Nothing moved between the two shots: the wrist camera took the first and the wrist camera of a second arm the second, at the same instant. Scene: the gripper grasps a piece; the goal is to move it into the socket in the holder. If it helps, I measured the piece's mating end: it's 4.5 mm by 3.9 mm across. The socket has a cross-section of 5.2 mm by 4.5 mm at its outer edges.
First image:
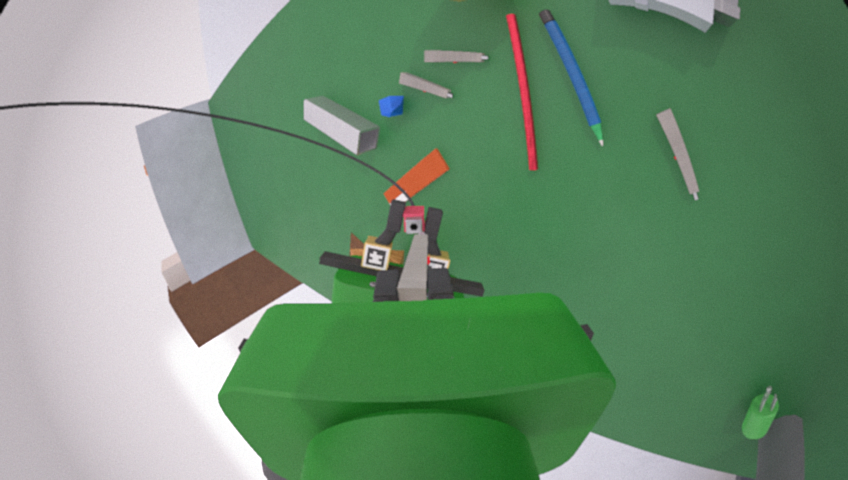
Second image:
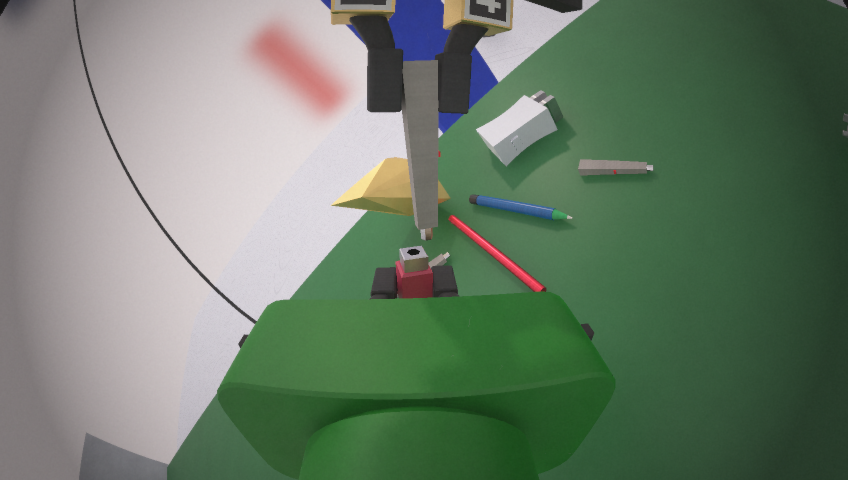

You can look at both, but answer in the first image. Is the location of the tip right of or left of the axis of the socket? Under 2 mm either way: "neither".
right
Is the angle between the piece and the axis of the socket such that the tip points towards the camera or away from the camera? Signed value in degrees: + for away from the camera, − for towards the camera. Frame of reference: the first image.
0
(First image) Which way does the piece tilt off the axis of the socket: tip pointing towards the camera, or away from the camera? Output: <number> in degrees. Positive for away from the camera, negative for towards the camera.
0
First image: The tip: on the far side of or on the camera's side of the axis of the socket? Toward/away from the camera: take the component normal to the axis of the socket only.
far side
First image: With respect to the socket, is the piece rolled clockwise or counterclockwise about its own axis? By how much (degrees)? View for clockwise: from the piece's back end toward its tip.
Unclear from this view: somewhere between 6 deg clockwise and 27 deg counterclockwise. A closer look or another angle would help.
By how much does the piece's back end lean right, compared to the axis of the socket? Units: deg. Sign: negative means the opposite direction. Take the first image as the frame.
-3
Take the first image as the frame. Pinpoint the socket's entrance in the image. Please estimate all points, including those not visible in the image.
[413, 227]
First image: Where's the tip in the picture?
[421, 235]
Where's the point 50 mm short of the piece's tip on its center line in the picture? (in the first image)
[414, 281]
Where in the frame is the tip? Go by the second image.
[427, 237]
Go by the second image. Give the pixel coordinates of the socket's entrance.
[413, 251]
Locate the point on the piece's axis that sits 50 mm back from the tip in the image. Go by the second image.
[418, 96]
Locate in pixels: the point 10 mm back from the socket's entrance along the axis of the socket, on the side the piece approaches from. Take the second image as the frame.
[413, 228]
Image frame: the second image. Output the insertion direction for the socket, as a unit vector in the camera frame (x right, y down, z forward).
[-0.01, 0.86, 0.50]
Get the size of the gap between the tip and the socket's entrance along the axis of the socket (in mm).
6.7 mm
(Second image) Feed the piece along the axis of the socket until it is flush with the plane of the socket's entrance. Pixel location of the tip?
[426, 253]
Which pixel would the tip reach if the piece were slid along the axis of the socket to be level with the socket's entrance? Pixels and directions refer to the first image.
[421, 230]
